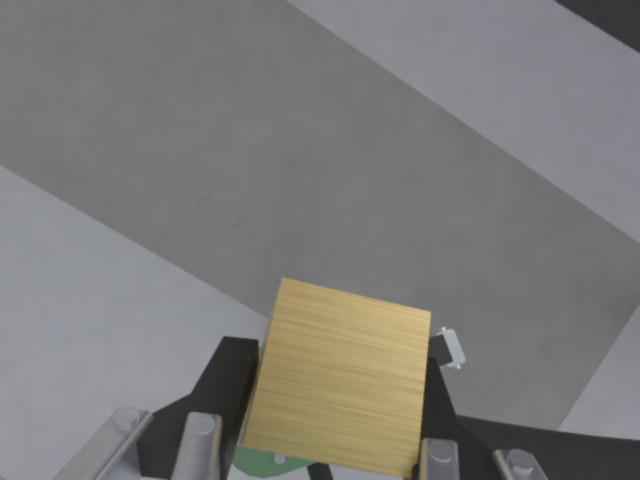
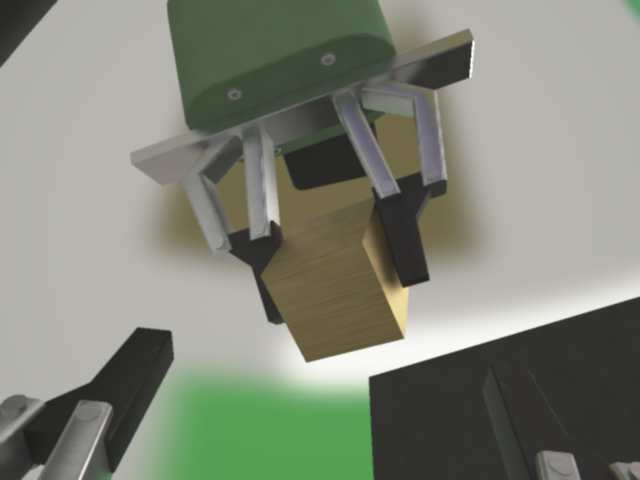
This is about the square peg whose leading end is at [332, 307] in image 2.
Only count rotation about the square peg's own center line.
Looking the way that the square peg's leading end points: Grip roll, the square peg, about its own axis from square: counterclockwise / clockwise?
clockwise
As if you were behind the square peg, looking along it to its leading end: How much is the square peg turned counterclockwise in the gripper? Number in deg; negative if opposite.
-5
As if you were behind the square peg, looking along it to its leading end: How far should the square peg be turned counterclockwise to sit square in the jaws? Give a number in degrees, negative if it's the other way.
5
